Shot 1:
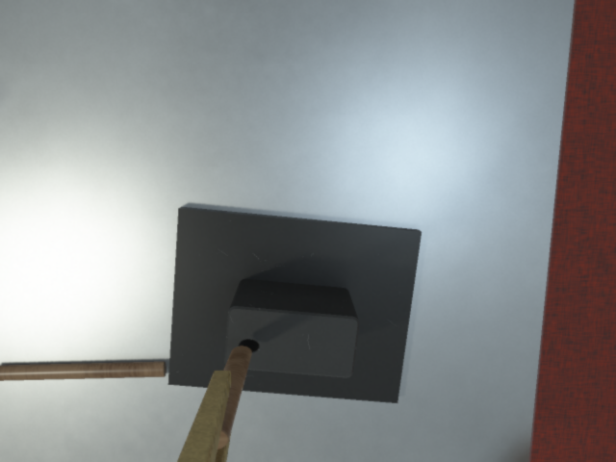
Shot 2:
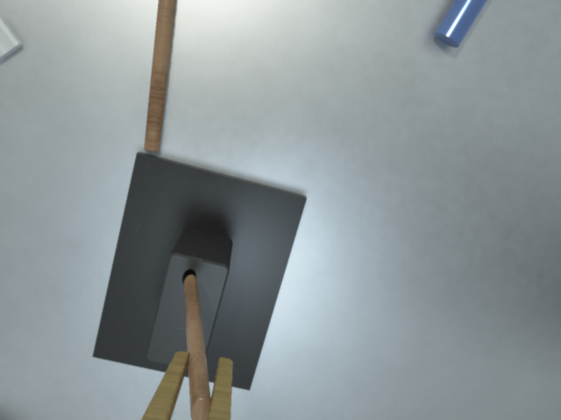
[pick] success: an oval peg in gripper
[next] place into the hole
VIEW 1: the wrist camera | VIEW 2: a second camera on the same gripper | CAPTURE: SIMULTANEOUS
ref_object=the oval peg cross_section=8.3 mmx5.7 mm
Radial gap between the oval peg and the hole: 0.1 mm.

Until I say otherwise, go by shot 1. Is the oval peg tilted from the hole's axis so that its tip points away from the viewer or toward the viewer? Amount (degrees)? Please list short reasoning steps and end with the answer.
If it were straight, the oval peg would be seen about 23° from end-on
It's seen about 15° from end-on
Its tail end leans 23 - 15 = 8° toward the viewer, so its tip points away from the viewer
=> 8° away

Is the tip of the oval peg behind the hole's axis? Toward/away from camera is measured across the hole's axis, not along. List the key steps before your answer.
Shot 1: tip at [241, 352], hole at [249, 346]
Shot 2: tip at [190, 283], hole at [189, 278]
Let g be the gap along the axis, d the offset away from shot 1's camera, and s the offset to the right in shot 1
s ≈ -2.4 mm
In shot 1 it looks 3.2 mm out along the axis: 0.38 g + 0.92 d + 0.01 s = 3.2
In shot 2 it looks 1.2 mm across the axis (right is positive): -1.0 d - 0.06 s = 1.2
Solving: g = 11.0 mm, d = -1.1 mm
=> no

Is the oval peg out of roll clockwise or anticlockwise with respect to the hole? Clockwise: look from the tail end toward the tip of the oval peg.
anticlockwise
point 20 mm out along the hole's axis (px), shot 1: [244, 365]
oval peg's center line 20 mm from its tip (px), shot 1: [237, 366]
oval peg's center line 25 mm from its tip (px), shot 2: [192, 309]
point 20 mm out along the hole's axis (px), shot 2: [183, 295]
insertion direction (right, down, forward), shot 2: [-0.06, -0.23, 0.97]
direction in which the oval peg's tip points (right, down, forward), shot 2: [-0.21, -0.27, 0.94]
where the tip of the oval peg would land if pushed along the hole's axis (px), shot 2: [193, 274]
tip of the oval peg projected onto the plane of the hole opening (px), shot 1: [244, 342]

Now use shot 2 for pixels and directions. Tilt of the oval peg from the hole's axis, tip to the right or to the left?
left
